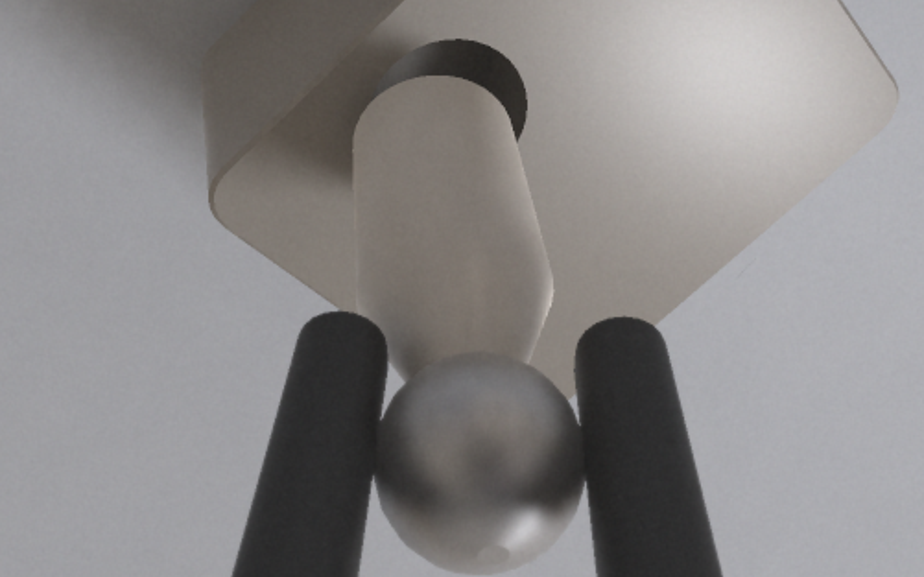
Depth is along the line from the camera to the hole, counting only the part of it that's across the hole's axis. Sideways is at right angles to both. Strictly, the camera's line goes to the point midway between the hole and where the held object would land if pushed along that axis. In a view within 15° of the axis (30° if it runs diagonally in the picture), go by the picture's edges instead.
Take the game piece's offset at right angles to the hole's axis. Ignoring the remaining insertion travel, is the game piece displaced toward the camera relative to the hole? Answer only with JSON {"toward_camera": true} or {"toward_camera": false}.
{"toward_camera": false}
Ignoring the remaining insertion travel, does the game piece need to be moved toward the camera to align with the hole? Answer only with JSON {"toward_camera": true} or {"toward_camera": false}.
{"toward_camera": true}
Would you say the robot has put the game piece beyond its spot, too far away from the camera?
Yes
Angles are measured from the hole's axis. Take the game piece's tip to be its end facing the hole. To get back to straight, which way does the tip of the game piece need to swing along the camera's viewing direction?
Away from the camera
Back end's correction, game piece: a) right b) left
a
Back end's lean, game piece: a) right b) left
b
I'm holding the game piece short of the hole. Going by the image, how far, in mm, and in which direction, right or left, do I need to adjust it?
3.2 mm, right
